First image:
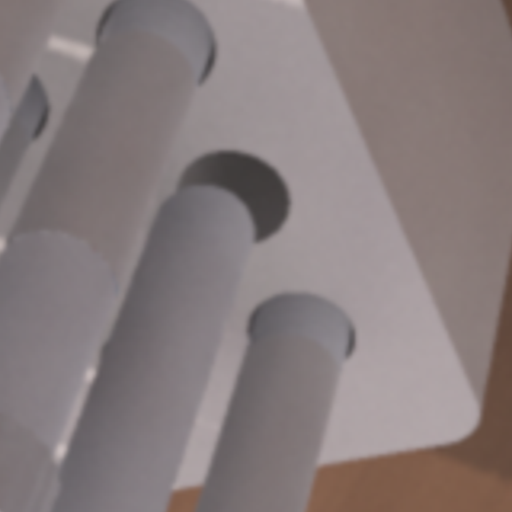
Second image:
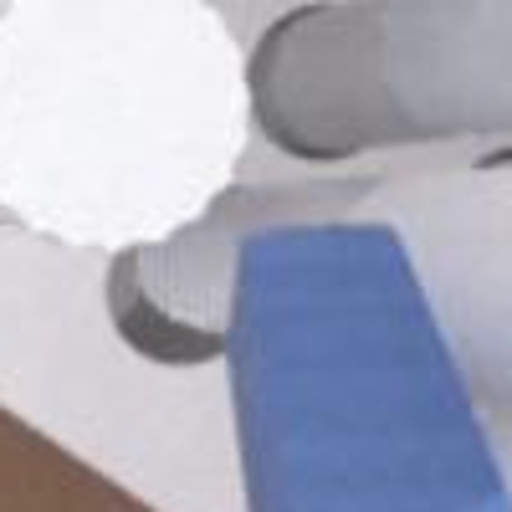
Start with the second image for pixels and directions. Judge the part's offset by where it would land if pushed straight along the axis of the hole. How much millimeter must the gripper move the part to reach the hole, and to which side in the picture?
1 mm to the left
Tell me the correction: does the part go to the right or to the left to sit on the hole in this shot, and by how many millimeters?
To the left, 1 millimeter
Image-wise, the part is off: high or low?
High
